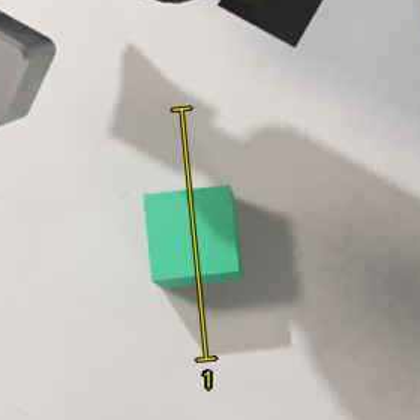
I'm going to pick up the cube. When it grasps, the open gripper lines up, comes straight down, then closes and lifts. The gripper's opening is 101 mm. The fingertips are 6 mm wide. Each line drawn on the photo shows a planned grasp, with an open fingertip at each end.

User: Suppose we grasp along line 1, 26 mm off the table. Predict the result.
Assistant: It's held firmly, and lifts cleanly.
